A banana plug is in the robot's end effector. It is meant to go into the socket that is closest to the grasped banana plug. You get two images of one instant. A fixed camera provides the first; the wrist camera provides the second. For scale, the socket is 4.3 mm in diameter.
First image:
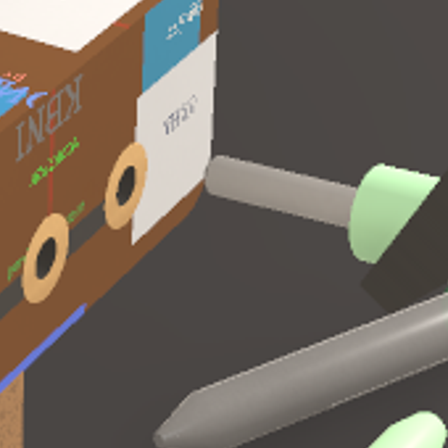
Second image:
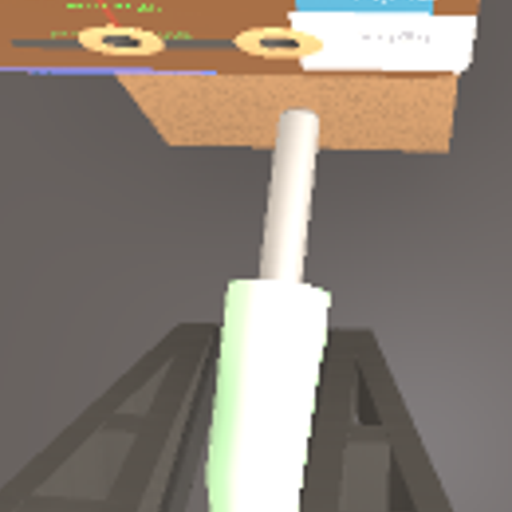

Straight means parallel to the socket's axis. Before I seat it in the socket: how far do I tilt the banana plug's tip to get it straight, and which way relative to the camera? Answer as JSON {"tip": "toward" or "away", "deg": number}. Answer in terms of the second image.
{"tip": "toward", "deg": 5}

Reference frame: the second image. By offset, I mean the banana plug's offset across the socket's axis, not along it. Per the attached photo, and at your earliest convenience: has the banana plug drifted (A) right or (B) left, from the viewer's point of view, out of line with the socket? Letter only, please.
A

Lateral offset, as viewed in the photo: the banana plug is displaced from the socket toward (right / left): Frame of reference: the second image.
Right

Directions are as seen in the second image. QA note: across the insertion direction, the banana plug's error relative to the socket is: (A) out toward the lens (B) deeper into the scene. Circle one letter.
A

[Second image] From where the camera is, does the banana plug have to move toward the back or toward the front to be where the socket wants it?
back

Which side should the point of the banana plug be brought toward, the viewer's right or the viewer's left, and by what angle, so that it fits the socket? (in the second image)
The viewer's left, 4°

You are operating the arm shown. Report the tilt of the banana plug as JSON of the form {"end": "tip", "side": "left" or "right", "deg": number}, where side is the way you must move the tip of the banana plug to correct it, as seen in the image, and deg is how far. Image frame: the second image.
{"end": "tip", "side": "left", "deg": 4}
